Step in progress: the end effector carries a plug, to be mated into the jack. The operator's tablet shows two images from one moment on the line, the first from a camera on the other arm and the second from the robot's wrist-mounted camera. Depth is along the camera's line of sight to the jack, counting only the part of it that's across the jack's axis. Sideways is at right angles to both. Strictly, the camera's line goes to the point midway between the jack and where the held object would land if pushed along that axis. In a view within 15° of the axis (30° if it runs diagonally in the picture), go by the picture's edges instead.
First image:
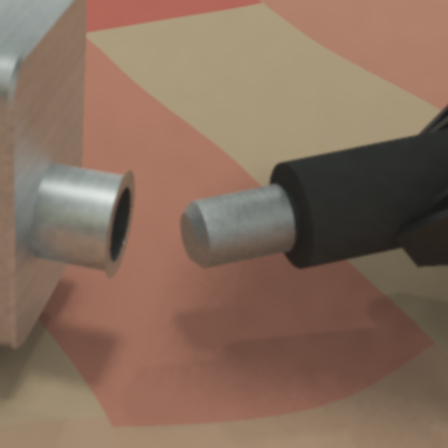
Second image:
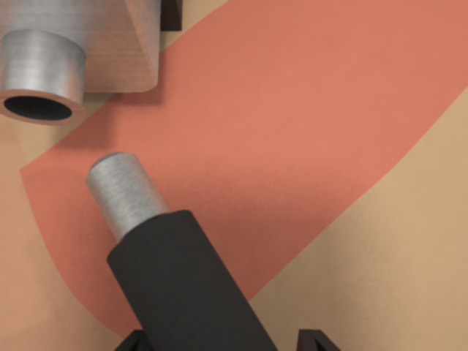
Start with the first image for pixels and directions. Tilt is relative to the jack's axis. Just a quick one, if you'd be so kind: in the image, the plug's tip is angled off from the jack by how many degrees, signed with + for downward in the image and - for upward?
+22°

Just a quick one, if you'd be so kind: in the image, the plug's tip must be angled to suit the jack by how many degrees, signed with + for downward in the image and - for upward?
-22°

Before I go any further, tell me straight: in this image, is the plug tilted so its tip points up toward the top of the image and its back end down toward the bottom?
No

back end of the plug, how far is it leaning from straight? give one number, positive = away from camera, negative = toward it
+25°

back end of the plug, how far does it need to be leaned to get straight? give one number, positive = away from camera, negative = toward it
-25°

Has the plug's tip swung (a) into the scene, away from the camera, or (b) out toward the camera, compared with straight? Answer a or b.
b

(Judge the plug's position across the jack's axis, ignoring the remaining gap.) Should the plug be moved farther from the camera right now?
No

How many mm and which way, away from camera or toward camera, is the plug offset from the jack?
11.0 mm away from the camera.

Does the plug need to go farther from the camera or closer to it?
Closer to the camera, by 11.0 mm.
